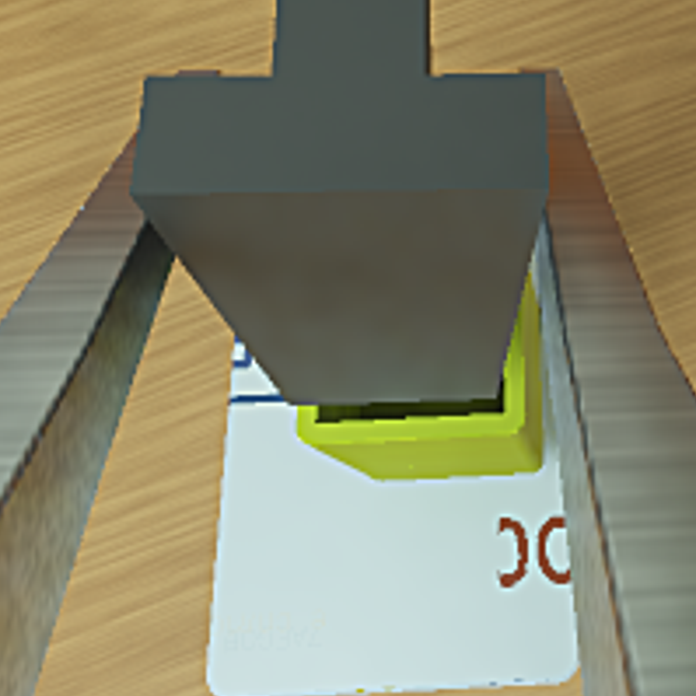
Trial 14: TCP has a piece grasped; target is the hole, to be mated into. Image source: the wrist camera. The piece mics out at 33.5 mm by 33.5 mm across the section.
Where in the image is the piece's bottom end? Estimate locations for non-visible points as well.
(395, 298)
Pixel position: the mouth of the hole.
(411, 322)
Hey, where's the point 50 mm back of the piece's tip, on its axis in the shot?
(381, 207)
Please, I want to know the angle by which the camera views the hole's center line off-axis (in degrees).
15°
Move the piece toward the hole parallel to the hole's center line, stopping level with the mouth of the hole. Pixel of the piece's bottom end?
(411, 322)
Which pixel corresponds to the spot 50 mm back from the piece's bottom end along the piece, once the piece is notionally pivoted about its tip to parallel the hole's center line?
(333, 210)
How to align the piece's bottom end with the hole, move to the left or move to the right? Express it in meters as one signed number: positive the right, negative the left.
0.0000
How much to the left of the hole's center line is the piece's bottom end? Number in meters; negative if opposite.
0.0000
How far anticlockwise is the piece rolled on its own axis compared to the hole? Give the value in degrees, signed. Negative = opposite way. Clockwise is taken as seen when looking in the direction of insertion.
0
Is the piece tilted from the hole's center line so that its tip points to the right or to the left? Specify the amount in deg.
Left, 7°
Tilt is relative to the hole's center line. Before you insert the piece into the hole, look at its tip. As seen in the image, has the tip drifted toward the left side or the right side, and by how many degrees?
The left side, 7 degrees
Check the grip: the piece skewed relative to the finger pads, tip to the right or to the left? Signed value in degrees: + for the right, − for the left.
0
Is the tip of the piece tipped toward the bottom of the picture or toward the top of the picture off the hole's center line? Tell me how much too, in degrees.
0°
